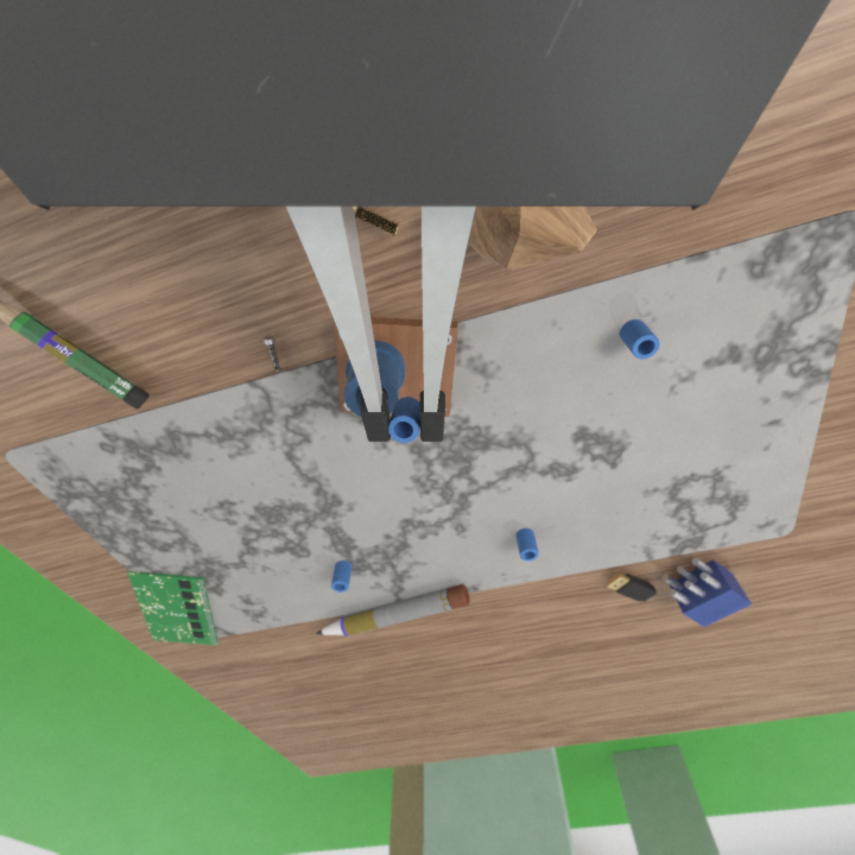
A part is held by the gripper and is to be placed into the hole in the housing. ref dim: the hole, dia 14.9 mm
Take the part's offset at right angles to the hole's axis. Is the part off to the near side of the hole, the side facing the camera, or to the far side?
near
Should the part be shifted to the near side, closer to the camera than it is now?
No
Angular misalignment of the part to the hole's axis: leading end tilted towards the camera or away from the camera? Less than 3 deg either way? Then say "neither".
Away
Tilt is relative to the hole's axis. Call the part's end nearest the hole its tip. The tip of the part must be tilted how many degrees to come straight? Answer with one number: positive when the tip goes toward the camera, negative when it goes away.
+7.0°
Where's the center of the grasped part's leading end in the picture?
[408, 409]
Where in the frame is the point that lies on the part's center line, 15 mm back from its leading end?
[404, 426]
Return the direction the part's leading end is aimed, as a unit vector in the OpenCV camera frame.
[0.08, -0.48, 0.87]
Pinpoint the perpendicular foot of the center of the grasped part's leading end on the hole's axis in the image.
[368, 410]
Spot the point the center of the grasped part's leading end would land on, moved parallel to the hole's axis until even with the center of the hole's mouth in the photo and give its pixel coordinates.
[409, 396]
